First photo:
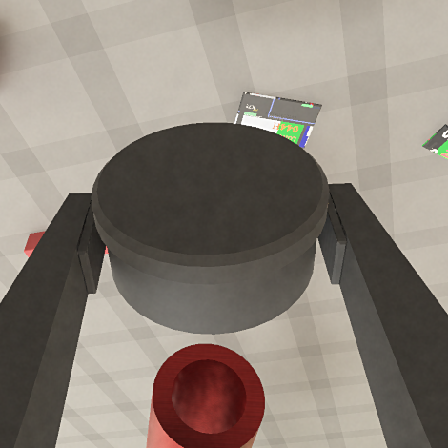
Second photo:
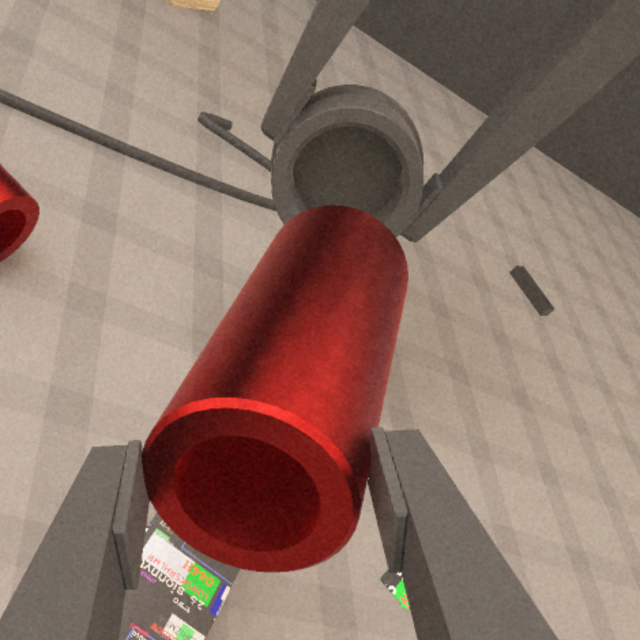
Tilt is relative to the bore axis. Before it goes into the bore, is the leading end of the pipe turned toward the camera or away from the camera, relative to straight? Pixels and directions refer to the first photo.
toward

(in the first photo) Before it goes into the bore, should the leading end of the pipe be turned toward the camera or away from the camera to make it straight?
away

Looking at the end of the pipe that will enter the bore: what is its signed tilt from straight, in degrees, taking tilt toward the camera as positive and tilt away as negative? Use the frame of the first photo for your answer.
4°

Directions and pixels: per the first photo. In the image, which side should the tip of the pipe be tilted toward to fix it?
Left

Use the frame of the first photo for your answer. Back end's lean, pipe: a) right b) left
b

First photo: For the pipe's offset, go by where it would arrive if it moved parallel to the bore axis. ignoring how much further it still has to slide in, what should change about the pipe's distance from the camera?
make it closer

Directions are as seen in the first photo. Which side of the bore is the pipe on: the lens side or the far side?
the far side

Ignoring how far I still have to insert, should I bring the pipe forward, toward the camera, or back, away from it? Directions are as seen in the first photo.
I should bring it forward.

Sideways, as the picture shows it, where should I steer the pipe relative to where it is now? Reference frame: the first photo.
Further right

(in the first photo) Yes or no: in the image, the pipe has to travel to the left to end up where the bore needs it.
No

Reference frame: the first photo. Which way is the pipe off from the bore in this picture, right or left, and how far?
Left, 3 mm
